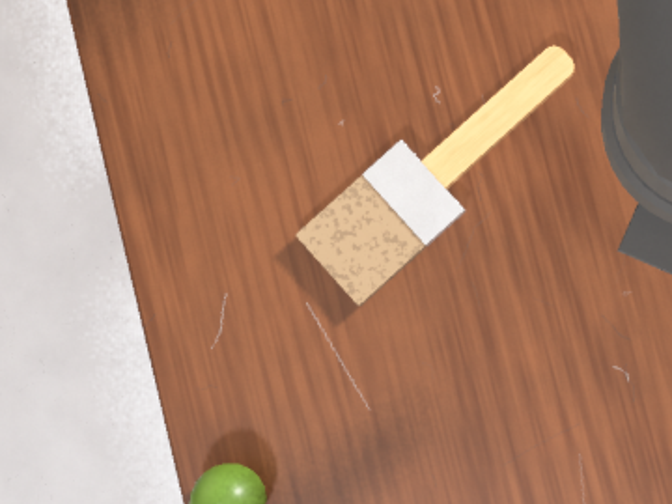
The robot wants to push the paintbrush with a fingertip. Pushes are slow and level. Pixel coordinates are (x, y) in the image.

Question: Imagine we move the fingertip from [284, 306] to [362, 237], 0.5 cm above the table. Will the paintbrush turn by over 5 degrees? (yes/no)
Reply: no
